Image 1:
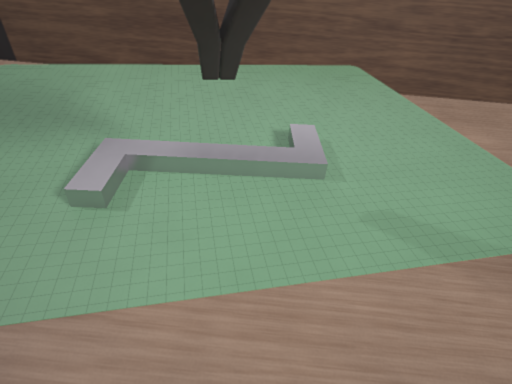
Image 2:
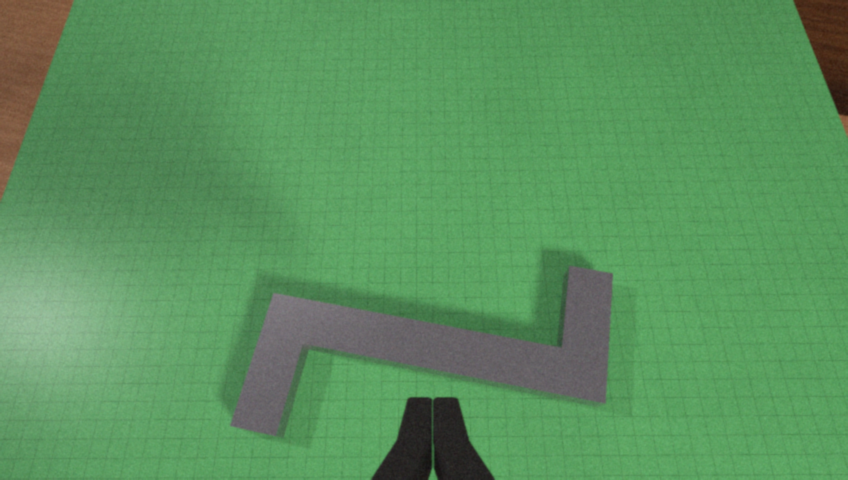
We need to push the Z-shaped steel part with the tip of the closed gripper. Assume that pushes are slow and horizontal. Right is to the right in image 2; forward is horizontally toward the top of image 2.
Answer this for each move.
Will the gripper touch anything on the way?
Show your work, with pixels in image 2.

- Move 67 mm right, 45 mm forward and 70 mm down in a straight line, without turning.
Path of the gripper's tip: (432, 412) to (572, 328)
Height above the table: 79 mm to 8 mm
After 95 mm, a finger hits the Z-shaped steel part at (564, 345).
Answer: Yes
